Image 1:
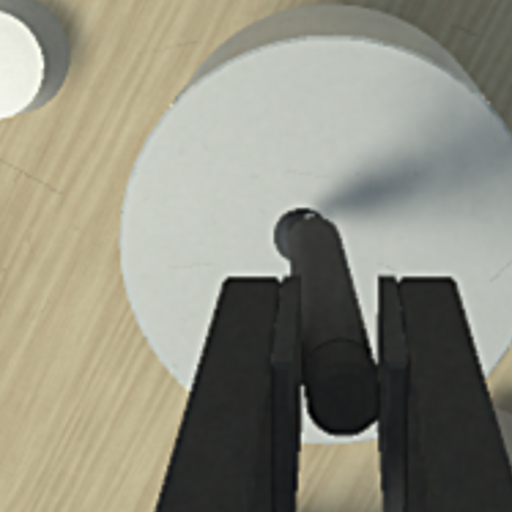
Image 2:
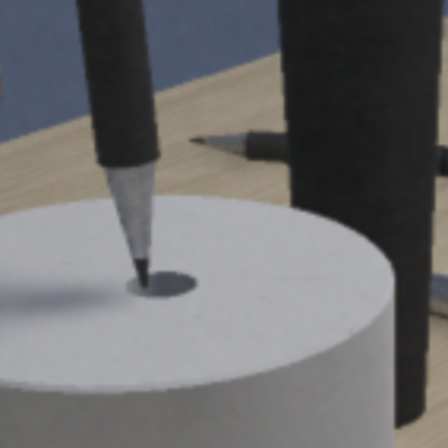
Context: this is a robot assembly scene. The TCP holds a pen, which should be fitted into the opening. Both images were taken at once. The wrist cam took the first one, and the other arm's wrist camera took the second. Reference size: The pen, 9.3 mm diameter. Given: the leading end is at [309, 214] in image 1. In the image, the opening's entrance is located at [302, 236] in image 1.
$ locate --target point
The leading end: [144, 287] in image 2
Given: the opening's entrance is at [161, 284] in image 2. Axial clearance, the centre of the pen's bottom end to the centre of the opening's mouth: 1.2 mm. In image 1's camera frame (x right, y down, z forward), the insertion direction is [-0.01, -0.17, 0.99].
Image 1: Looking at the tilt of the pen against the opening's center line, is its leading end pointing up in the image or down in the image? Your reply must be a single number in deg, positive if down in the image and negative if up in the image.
0.4
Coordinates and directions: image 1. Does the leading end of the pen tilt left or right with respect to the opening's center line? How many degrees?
left, 3.5°
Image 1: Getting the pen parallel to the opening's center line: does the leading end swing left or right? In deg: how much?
right, 3.5°
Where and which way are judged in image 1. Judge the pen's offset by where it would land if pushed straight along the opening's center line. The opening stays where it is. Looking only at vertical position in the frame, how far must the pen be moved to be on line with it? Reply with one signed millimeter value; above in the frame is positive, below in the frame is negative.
-4.4 mm
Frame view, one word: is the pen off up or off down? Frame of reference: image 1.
up
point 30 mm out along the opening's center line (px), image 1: [298, 284]
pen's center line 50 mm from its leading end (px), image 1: [324, 295]
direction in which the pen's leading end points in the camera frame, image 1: [-0.07, -0.16, 0.98]
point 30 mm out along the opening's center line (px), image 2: [151, 92]
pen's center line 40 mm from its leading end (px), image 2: [112, 24]
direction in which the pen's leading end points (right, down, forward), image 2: [0.10, 0.93, 0.35]
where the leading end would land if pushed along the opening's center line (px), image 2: [145, 294]
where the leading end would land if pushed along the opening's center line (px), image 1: [309, 213]
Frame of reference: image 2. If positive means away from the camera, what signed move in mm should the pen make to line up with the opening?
+3.8 mm
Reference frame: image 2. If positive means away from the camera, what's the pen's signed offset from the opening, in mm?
-3.8 mm
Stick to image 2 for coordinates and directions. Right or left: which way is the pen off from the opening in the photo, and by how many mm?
Left, 2.6 mm
